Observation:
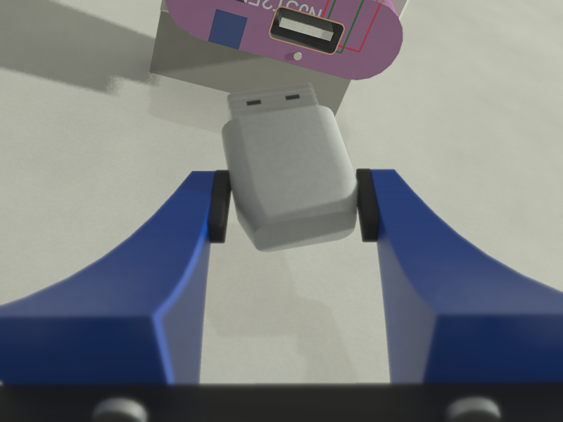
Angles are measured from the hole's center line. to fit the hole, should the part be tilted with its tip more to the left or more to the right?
right
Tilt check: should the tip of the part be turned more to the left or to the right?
right
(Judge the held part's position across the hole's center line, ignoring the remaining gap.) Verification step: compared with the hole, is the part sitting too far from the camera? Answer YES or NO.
NO
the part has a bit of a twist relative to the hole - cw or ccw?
ccw
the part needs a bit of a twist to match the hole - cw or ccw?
cw
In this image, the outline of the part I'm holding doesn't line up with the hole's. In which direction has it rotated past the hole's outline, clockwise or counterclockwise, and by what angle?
Counterclockwise, 19°.
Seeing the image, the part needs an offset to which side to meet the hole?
The right
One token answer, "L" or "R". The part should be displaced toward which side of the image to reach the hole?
R
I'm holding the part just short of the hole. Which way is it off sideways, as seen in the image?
Left.
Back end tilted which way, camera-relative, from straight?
Away from the camera.
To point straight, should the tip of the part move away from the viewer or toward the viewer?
away
